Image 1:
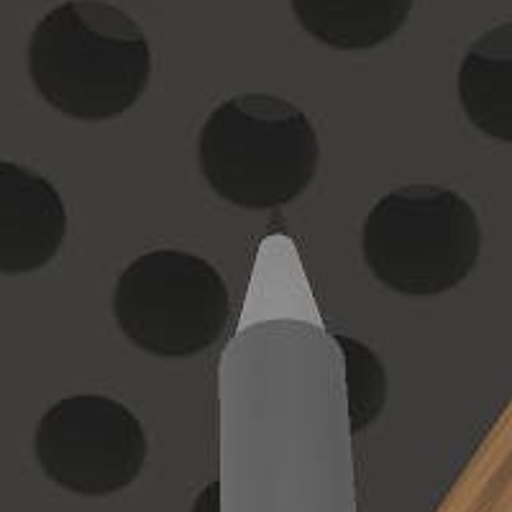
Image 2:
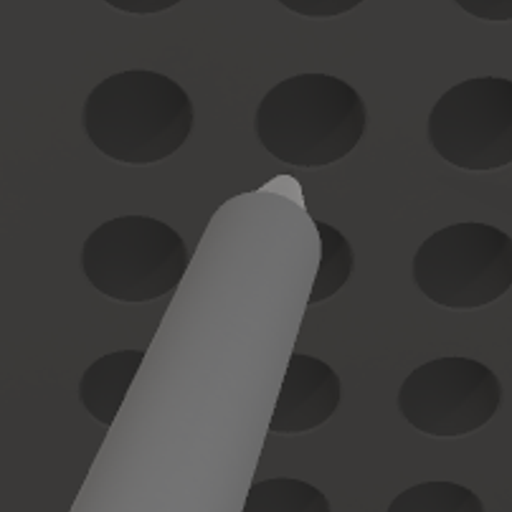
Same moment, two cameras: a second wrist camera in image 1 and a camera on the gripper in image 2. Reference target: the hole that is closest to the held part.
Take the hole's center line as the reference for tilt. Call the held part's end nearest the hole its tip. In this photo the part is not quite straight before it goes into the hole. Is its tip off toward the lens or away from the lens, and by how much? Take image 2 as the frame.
Away from the lens, 16°

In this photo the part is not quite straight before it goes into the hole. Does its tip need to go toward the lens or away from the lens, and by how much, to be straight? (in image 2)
Toward the lens, 16°

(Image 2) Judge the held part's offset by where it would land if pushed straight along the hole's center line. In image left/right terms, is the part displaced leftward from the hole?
Yes

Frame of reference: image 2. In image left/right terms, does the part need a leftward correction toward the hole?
No

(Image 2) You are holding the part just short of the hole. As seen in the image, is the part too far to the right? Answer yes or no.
No

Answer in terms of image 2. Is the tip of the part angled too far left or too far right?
Too far right

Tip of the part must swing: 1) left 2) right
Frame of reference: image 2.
1

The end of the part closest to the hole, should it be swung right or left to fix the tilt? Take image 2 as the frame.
It should be swung left.

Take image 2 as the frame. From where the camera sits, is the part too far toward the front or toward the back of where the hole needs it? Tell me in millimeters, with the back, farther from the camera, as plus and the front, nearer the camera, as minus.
-1.2 mm
